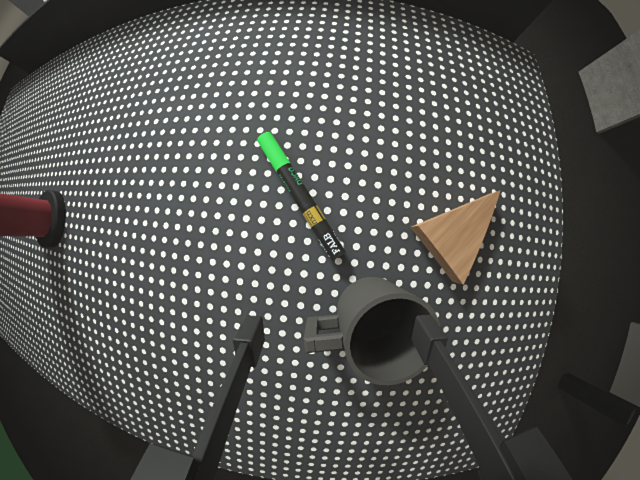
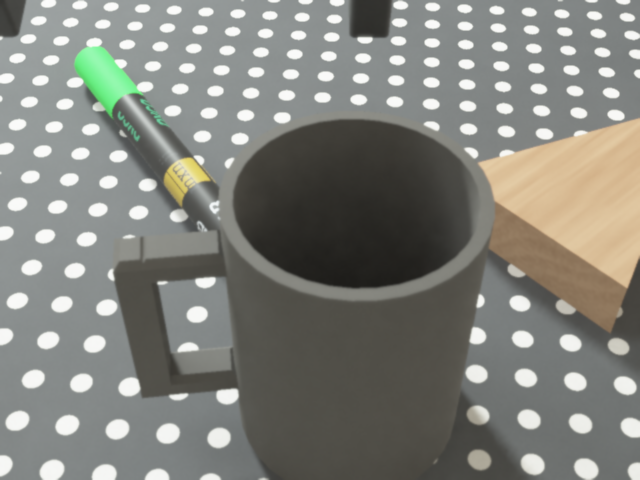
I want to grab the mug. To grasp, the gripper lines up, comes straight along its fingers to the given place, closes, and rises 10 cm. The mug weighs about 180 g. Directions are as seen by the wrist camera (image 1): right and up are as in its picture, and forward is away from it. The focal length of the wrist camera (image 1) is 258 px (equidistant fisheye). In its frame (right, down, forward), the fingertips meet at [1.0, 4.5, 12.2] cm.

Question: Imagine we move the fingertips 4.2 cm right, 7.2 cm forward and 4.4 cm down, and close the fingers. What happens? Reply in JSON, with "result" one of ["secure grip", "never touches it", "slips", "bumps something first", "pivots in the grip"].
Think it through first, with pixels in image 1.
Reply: Open fingertips: [337, 350] and [426, 345]
Their height above the table: 5.3 cm
Way in: clear.
The fingers overlap it by 3.8 cm from their tips.
Width at the pads: 6.1 cm
Once gripped, the pads press on it about 20° from head-on.
Weight: about 180 g
Center of mass: [371, 322]
The pads can hold that.
Answer: {"result": "secure grip"}

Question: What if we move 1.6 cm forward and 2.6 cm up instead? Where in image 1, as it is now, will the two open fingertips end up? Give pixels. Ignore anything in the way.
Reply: [268, 274] and [406, 275]

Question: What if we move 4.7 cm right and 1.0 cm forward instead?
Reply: [354, 324] and [476, 315]
